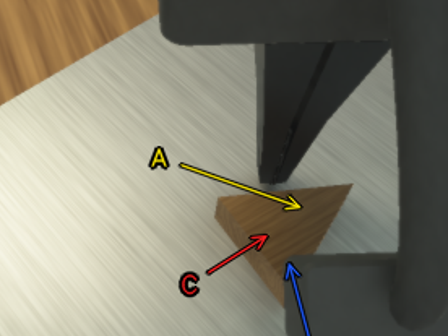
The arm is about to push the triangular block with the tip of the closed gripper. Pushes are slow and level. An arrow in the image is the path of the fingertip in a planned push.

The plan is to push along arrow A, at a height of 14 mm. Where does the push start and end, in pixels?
From (181, 165) to (299, 207)

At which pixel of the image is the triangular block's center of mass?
(284, 231)

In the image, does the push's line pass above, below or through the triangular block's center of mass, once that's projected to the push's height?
Above it

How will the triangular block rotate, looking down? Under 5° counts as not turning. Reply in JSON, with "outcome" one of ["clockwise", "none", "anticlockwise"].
{"outcome": "clockwise"}
